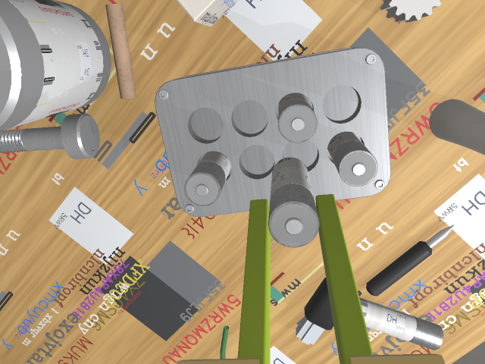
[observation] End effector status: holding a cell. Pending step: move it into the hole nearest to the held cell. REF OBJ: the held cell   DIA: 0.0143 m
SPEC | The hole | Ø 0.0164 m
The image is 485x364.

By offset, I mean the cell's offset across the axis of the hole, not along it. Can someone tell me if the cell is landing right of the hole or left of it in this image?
It's landing left of it.
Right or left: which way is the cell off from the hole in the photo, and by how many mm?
Left, 5.4 mm
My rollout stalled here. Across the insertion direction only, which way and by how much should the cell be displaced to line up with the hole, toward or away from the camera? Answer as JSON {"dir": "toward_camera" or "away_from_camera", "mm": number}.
{"dir": "toward_camera", "mm": 0.9}
